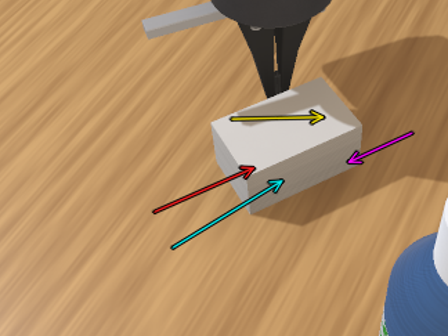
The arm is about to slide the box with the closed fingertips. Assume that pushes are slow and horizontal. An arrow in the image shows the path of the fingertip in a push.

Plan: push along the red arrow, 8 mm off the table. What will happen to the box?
It slides along with almost no turn.
